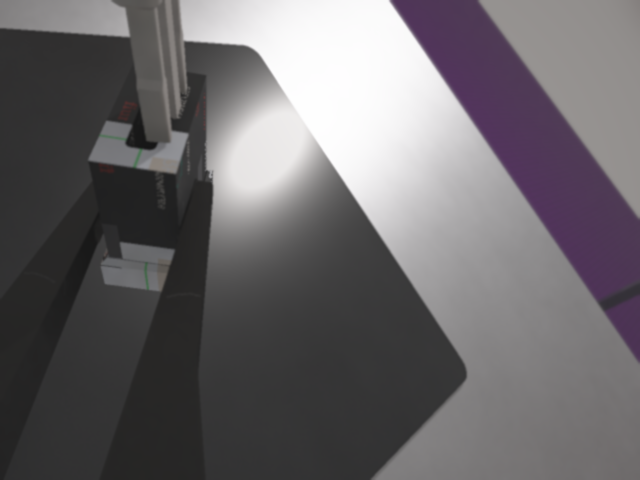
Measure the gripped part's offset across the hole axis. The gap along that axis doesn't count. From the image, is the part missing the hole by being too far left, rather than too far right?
No

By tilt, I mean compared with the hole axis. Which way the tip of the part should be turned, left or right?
It should be turned to the left.

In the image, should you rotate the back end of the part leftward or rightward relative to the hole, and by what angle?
Rightward, 3°
